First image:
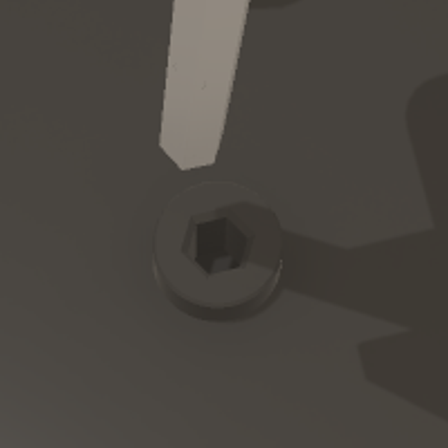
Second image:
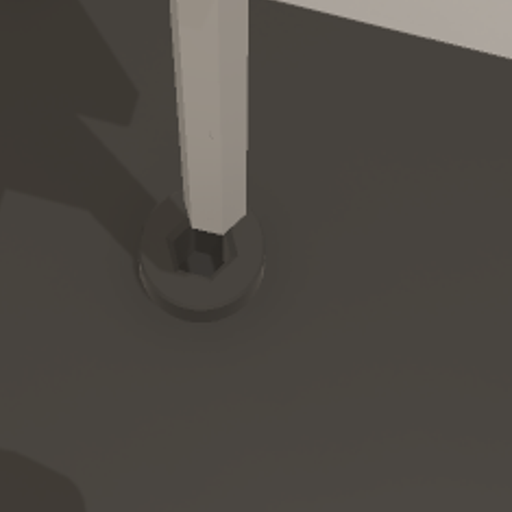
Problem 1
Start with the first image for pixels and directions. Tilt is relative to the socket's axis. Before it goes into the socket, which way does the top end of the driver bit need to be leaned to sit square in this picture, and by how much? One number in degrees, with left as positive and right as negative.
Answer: 5°
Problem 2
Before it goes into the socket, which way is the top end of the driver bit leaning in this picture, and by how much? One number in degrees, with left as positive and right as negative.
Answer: -5°
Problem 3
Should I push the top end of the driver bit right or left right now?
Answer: Left
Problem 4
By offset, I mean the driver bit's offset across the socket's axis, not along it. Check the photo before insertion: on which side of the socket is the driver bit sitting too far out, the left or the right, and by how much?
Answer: The left, 3.5 mm
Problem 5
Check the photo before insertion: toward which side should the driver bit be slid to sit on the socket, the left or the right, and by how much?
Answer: The right, 3.5 mm
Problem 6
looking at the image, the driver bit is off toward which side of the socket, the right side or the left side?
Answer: the left side
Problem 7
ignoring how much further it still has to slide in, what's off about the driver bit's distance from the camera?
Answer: it's too far
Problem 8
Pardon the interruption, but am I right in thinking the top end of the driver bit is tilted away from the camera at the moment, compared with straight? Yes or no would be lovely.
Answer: No
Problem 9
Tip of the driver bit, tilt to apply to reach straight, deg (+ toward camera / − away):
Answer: 5°
